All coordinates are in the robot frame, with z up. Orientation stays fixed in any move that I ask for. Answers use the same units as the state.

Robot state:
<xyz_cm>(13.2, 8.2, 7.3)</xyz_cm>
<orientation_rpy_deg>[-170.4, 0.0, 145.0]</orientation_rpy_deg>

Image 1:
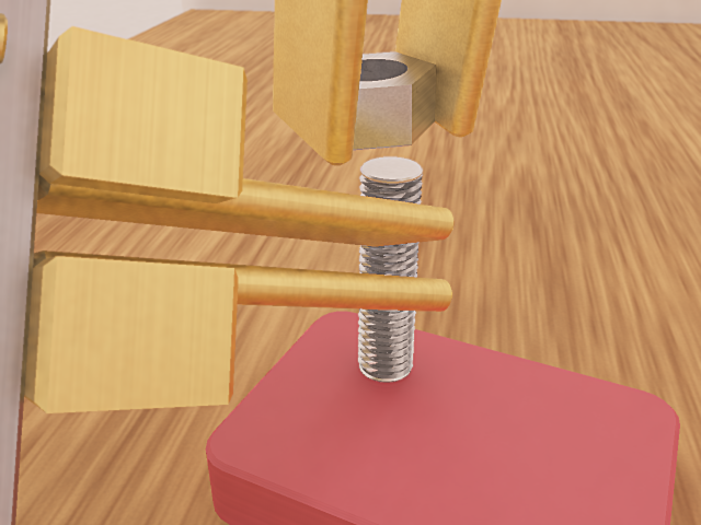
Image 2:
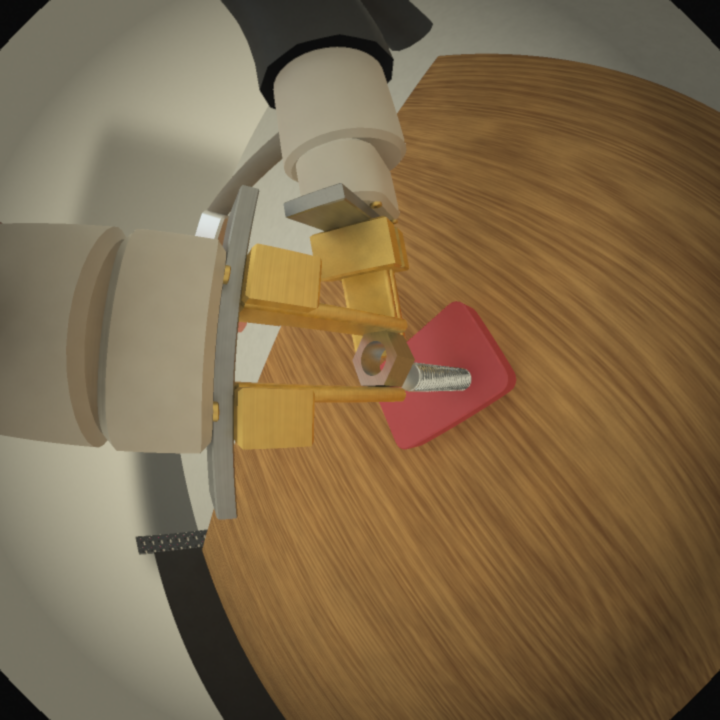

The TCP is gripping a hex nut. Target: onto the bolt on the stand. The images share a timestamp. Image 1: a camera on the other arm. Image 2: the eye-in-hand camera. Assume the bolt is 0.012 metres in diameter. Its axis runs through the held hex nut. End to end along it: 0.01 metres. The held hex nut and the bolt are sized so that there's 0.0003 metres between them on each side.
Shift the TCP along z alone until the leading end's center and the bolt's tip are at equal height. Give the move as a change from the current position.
(0.0, 0.0, -0.9)
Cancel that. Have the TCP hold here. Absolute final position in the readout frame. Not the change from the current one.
(13.2, 8.2, 7.3)
